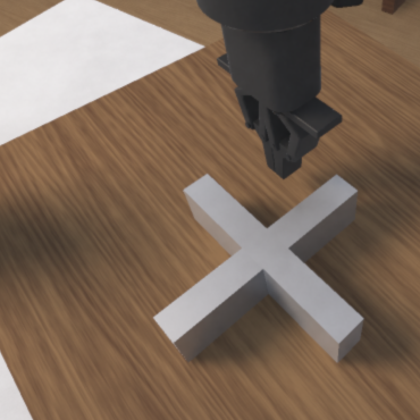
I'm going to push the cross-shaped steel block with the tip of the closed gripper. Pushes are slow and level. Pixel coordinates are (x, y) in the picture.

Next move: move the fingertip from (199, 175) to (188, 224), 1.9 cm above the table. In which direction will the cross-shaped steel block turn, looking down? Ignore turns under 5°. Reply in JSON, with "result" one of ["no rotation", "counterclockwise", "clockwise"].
{"result": "counterclockwise"}
